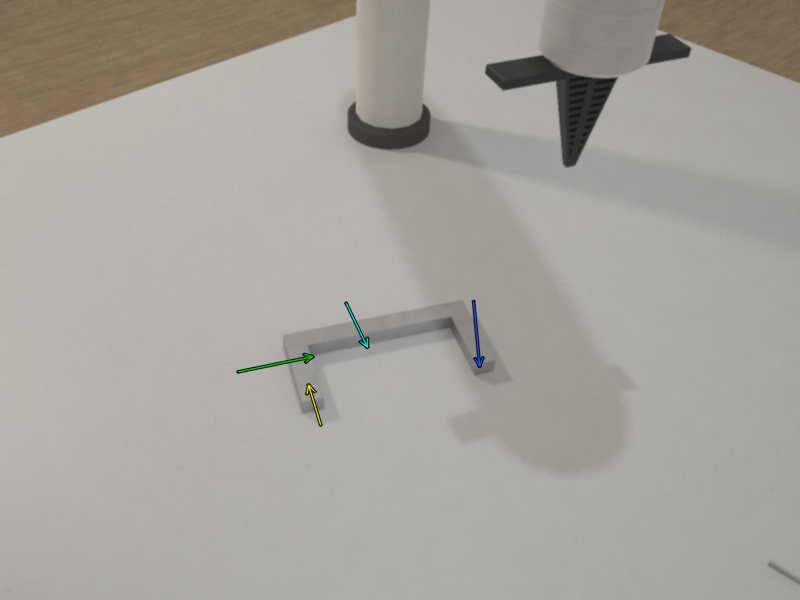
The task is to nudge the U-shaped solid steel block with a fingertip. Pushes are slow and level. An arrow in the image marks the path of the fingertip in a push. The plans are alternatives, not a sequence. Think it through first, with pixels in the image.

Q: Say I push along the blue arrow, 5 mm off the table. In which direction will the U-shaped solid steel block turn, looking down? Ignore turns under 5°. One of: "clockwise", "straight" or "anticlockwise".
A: Center of mass: [383, 342]
Path: [473, 301] to [479, 366]
Looking along the push, its line passes 73 mm left of the center of mass.
Pushing on the left turns it clockwise.
Answer: clockwise

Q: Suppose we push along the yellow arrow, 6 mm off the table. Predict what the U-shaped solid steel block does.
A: Center of mass: [383, 342]
Path: [320, 425] to [308, 385]
Looking along the push, its line passes 65 mm left of the center of mass.
Pushing on the left turns it clockwise.
Answer: It slides, and turns clockwise by about 10° (seen from above).
